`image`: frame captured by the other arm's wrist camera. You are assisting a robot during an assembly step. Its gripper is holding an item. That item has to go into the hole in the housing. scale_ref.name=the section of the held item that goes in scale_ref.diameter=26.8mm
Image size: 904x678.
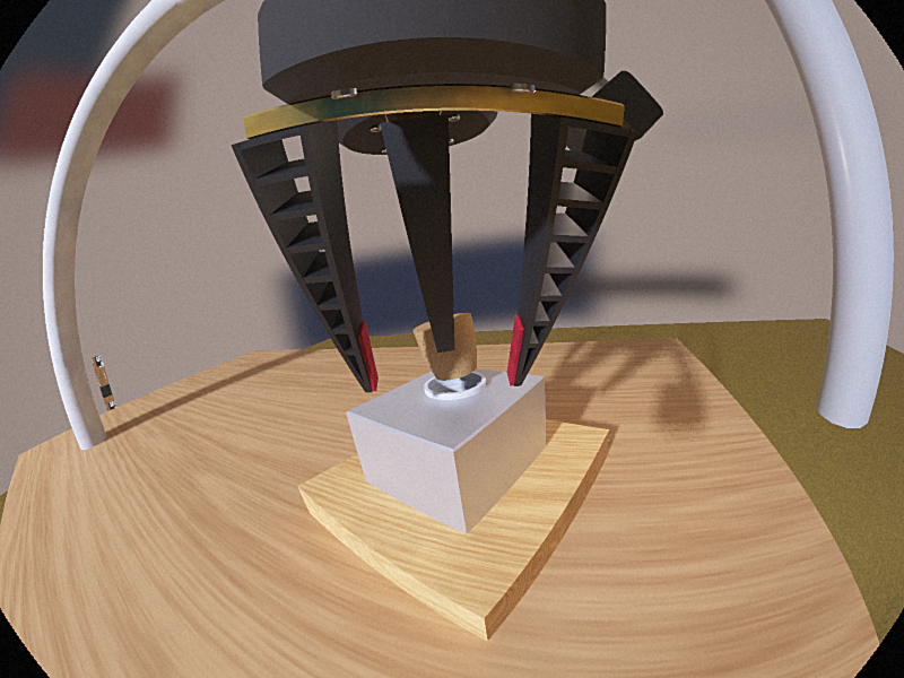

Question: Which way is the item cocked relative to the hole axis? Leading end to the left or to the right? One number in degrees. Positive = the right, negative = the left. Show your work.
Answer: Leading end at (456, 371)
10 mm back along its center line: (450, 352)
If it were straight, that would be at (453, 351)
The difference has a component of 3.0 px to the left
At about 2.08 px/mm, that's 3.0 / 2.08 = 1.4 mm
Its tail end leans asin(1.4 / 10) = 8° that way, so its leading end points to the right
So: 8
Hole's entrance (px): (454, 381)
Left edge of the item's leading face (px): (435, 377)
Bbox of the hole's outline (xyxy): [427, 372, 482, 392]
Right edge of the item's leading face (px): (477, 365)
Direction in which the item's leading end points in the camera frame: [0.27, 0.94, 0.21]
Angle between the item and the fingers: 10 deg
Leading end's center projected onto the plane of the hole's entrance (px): (457, 383)
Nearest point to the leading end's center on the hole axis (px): (453, 370)
